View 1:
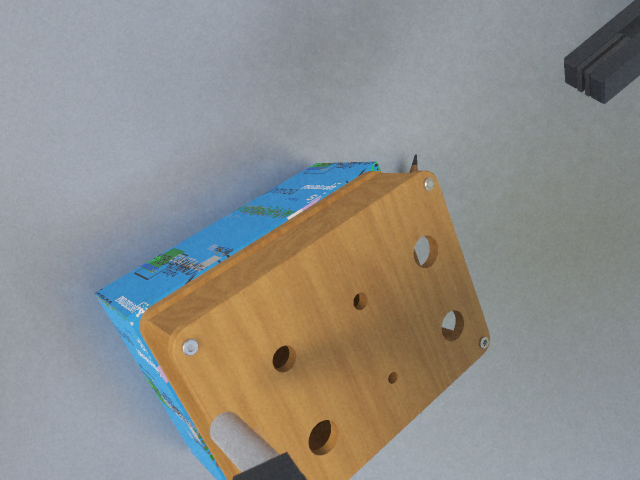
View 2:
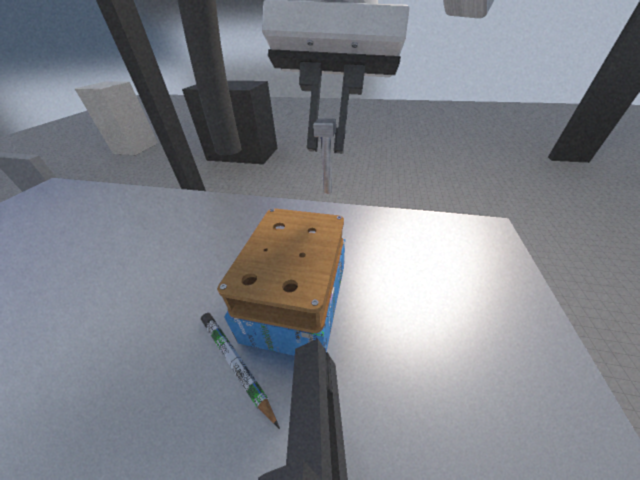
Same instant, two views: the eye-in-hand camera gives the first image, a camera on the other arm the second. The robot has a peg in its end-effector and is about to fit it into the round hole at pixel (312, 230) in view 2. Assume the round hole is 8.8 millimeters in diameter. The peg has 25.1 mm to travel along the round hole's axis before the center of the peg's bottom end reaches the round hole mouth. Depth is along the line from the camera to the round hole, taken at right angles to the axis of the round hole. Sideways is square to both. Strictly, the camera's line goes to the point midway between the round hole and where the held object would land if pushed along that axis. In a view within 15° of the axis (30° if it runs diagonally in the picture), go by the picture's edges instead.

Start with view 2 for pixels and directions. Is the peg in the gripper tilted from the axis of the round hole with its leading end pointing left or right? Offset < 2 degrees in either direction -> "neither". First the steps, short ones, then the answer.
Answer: Leading end at (327, 192)
50 mm back along its center line: (325, 140)
If it were straight, that would be at (327, 140)
The difference has a component of 1.1 px left
At about 1.17 px/mm, that's 1.1 / 1.17 = 0.9 mm
Its back end leans asin(0.9 / 50) = 1° that way, so its leading end points right
Answer: neither
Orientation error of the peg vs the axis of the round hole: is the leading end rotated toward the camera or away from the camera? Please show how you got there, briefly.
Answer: If it were straight, the peg would be seen about 59° from end-on
It's seen about 61° from end-on
Its back end leans 61 - 59 = 2° away from the camera, so its leading end points toward the camera
Answer: Toward
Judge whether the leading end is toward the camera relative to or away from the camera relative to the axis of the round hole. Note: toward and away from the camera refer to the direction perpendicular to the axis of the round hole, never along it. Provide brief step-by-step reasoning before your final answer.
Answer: View 2: leading end at (327, 192), round hole at (312, 230)
View 1: leading end at (224, 426), round hole at (284, 358)
Let g be the gap along the axis, d the offset away from view 2's camera, and s the offset to the right in view 2
s ≈ 16.8 mm
In view 2 it looks 36.6 mm out along the axis: 0.77 g + 0.63 d - 0.03 s = 36.6
In view 1 it looks 22.1 mm across the axis (down is positive): 0.96 d - 0.28 s = 22.1
Solving: g = 25.3 mm, d = 27.9 mm
Answer: Away
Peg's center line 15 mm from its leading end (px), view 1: (250, 452)
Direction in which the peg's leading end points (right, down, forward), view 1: [-0.53, -0.13, 0.84]
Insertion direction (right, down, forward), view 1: [-0.55, -0.09, 0.83]
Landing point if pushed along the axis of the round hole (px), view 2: (328, 213)
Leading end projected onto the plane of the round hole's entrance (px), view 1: (189, 395)
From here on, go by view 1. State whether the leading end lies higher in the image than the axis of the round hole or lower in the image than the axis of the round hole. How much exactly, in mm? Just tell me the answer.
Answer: Lower, 24.6 mm
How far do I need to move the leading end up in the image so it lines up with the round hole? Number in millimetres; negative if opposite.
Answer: 24.6
